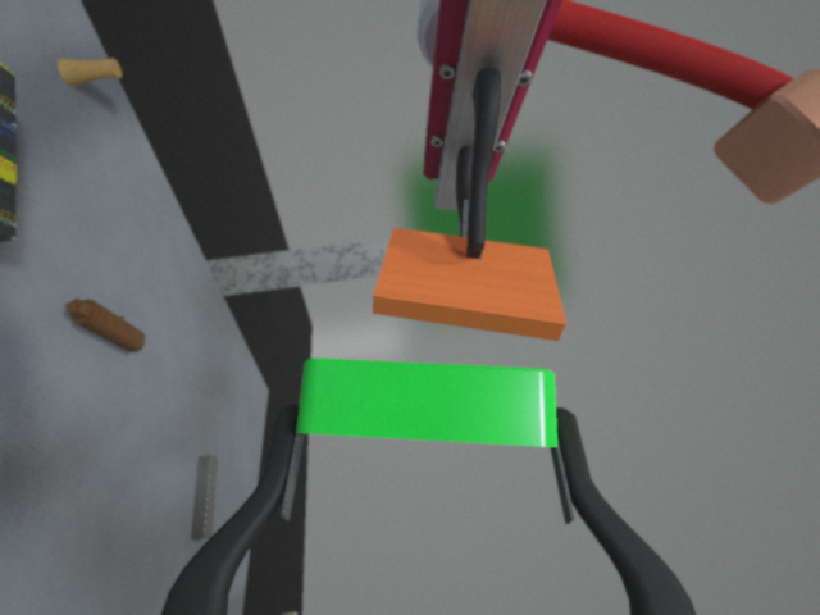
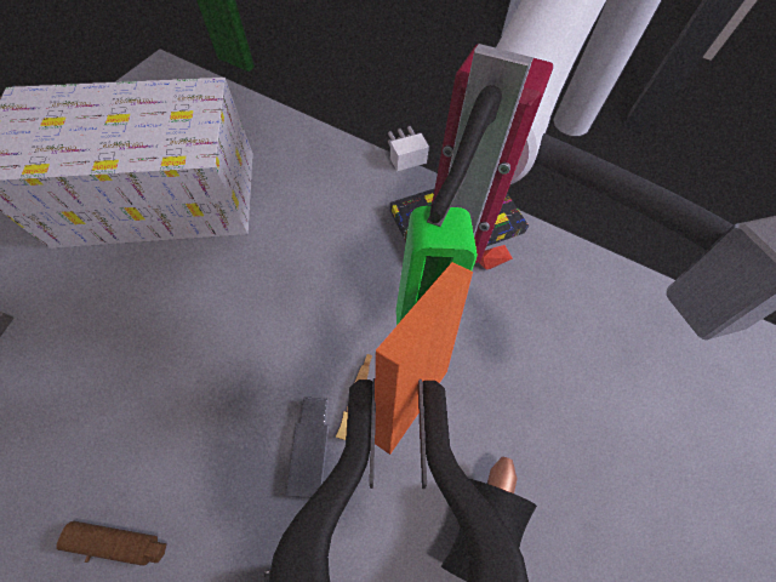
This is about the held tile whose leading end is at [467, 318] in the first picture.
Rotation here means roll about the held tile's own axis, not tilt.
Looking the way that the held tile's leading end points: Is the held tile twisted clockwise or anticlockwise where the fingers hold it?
clockwise
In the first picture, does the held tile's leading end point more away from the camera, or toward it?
toward
